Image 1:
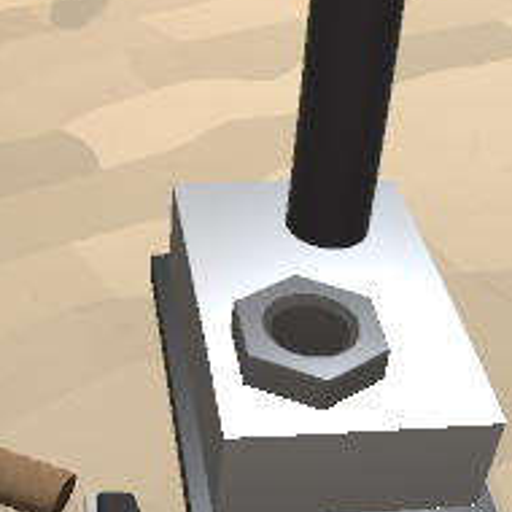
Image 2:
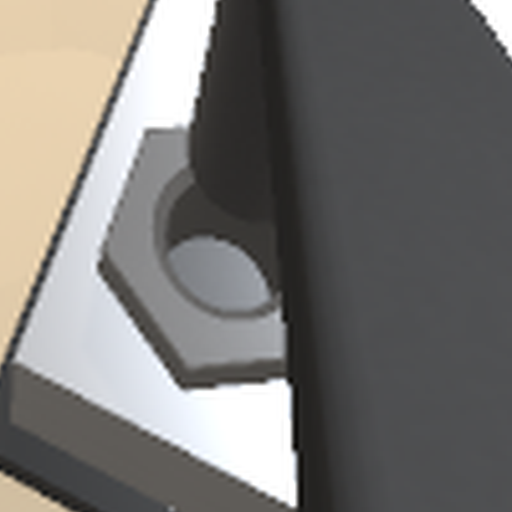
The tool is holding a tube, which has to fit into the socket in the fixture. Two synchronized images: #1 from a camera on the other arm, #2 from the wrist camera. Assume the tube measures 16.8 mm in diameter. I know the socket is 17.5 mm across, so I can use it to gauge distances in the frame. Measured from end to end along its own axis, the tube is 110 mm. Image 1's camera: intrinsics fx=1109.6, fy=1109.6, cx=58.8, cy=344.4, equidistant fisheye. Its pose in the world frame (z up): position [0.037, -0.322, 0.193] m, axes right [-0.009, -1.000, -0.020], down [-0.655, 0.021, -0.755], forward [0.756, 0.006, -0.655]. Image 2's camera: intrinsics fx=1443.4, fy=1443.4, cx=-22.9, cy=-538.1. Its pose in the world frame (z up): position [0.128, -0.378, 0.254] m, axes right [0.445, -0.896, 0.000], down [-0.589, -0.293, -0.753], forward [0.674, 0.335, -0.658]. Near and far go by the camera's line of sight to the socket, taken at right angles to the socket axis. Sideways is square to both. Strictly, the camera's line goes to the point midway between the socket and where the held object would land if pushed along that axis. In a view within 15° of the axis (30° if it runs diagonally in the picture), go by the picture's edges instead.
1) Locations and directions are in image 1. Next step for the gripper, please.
It's lined up and straight, so guide it straight in.
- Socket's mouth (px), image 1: (311, 324)
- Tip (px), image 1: (327, 224)
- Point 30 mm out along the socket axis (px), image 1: (329, 207)
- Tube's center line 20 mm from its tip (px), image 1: (339, 137)
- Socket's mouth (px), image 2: (230, 235)
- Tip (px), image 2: (253, 153)
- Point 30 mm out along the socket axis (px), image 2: (257, 138)
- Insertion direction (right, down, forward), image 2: [0.00, 0.75, 0.66]
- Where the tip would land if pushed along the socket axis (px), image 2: (230, 235)
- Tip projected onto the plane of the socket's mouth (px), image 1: (311, 324)
